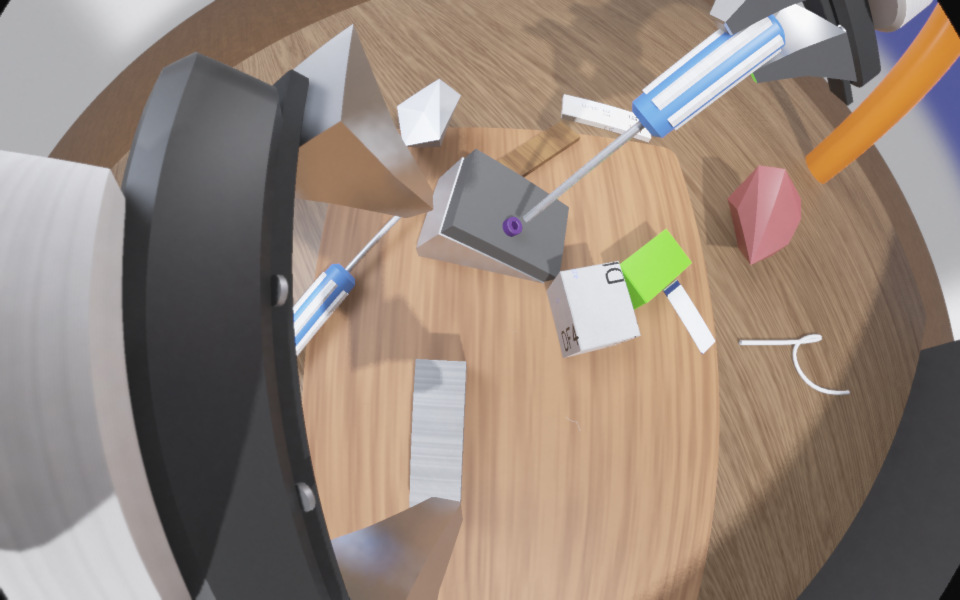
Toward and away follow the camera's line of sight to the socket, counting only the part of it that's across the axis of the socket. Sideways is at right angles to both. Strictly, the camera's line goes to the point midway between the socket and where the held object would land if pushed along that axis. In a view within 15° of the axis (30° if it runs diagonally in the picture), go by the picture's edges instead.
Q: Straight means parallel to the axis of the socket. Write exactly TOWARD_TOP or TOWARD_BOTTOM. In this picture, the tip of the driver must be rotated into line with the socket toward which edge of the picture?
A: TOWARD_TOP
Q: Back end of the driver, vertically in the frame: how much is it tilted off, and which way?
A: 14°, up
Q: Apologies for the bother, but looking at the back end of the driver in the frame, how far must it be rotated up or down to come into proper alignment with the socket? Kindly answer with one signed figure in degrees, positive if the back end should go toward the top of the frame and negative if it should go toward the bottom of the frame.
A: -14°
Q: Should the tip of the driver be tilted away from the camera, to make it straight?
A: Yes
